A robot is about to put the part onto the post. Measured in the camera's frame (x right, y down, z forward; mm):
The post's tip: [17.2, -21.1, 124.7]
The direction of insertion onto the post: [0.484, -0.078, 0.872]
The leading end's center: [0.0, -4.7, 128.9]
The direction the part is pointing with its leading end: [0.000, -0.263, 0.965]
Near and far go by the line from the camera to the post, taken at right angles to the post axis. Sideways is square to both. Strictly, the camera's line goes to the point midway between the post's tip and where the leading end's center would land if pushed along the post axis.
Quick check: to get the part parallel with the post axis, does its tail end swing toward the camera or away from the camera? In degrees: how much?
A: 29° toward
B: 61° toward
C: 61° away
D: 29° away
D
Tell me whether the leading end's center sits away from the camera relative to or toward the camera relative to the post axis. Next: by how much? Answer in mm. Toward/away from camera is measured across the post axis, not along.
Away, 16 mm
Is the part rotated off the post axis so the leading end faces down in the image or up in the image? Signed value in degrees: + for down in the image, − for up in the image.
-9
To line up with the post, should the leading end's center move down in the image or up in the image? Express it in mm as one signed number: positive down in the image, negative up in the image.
-17
